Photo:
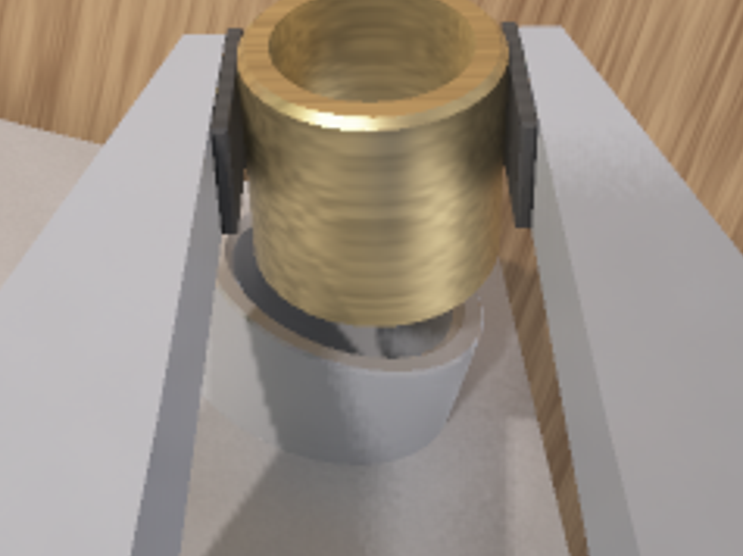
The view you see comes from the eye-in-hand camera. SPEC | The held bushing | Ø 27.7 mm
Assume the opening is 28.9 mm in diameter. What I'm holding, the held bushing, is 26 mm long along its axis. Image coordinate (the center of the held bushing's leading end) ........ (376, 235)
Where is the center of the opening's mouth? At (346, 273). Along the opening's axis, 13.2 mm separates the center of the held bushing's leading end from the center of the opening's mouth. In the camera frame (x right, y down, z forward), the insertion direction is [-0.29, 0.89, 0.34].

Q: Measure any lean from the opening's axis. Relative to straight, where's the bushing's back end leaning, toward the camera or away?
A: It's leaning toward the camera.
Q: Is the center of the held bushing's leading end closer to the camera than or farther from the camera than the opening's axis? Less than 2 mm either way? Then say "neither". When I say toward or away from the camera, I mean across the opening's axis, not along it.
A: Closer
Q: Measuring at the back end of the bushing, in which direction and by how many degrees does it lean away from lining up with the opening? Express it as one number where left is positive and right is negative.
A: +16°
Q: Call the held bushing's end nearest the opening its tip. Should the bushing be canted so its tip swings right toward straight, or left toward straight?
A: Left
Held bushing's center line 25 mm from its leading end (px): (372, 50)
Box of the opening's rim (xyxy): [234, 207, 455, 351]
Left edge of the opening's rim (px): (239, 233)
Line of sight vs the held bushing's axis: 48 degrees
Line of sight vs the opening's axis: 58 degrees
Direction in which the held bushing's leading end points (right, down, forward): [0.03, 0.86, 0.51]
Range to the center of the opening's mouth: 15.6 cm
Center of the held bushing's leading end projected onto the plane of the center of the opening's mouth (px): (342, 328)
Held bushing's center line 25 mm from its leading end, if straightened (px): (446, 39)
